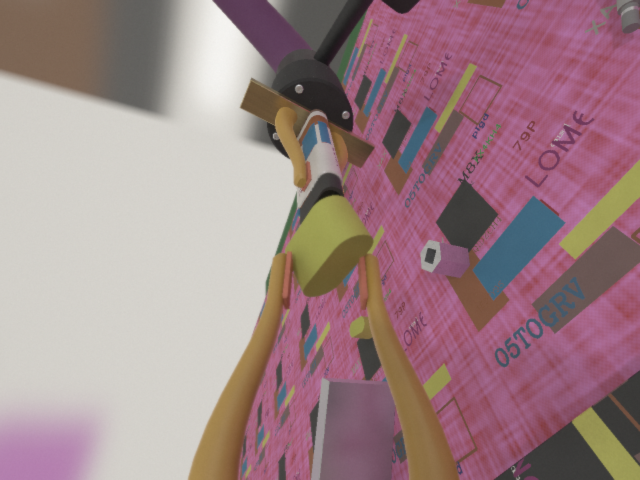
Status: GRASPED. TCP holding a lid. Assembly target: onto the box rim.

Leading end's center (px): (315, 229)
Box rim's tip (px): (321, 212)
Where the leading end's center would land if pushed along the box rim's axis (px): (311, 191)
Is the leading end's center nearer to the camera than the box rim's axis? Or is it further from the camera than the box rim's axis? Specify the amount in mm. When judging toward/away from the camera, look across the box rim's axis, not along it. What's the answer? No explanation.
Nearer, 10.9 mm
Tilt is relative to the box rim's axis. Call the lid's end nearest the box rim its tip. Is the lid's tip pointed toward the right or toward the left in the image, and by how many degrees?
Toward the left, 18°
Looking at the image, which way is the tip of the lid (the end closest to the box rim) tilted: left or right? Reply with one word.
left
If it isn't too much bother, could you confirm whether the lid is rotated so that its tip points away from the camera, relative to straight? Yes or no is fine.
No
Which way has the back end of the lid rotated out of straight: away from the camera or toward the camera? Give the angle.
Away from the camera, 16°
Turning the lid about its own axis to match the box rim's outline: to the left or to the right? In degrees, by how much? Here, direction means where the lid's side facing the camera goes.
0 degrees
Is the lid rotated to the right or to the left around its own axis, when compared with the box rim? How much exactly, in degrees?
0 degrees
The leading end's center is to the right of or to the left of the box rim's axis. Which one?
Left
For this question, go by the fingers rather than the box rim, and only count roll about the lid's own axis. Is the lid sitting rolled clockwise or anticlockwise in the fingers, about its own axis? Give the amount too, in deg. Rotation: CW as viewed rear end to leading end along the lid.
Clockwise, 33 degrees
